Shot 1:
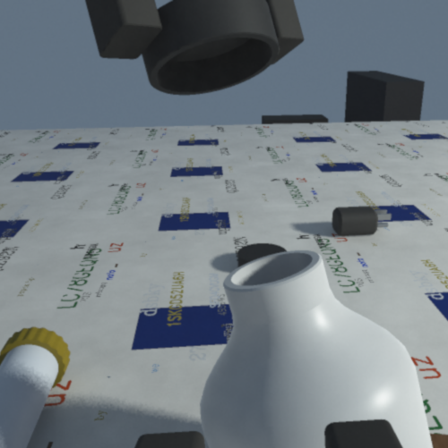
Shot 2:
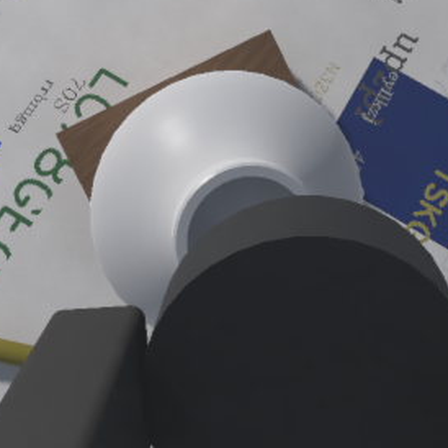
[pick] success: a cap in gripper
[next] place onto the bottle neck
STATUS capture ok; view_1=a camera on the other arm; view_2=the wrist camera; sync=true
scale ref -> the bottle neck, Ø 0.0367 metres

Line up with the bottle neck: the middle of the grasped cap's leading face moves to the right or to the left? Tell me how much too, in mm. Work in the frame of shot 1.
Left, 0.2 mm
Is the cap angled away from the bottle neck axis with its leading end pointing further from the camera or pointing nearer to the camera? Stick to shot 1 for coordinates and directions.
Nearer
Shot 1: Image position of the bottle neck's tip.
(271,268)
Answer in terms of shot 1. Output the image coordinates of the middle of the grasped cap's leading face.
(215,67)
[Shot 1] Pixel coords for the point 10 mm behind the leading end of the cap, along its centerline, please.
(207,37)
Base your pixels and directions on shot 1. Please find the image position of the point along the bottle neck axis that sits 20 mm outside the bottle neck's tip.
(256,215)
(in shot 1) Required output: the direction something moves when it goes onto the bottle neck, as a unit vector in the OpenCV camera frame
[0.27, 0.93, 0.27]
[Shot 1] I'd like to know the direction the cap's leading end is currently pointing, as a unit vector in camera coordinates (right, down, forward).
[0.26, 0.97, -0.02]
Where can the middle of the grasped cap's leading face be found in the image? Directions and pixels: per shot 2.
(307,335)
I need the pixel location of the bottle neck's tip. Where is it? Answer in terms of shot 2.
(250,239)
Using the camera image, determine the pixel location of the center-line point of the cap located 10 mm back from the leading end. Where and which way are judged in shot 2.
(309,378)
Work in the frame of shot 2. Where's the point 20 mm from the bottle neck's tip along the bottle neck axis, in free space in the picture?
(261,258)
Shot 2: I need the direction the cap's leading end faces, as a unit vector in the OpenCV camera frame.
[-0.02, -0.18, 0.98]
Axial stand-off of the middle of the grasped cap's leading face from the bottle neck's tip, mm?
70.2 mm
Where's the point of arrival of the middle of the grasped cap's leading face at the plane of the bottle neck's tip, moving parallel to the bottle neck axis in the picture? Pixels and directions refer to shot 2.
(250,238)
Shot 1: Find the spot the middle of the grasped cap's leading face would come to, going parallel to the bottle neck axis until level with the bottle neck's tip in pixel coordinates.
(272,268)
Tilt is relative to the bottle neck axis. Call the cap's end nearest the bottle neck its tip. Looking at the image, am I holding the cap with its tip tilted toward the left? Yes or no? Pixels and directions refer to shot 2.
No
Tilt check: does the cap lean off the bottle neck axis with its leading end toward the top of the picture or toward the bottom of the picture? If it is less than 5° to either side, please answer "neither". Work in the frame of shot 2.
Up
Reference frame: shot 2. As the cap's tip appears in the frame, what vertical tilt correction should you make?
Tip tilted down
